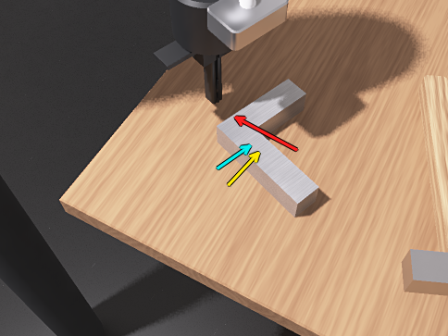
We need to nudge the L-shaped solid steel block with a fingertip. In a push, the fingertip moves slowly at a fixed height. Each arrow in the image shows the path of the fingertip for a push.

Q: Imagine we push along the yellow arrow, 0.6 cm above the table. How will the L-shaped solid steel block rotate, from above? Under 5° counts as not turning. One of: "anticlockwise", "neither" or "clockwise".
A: neither
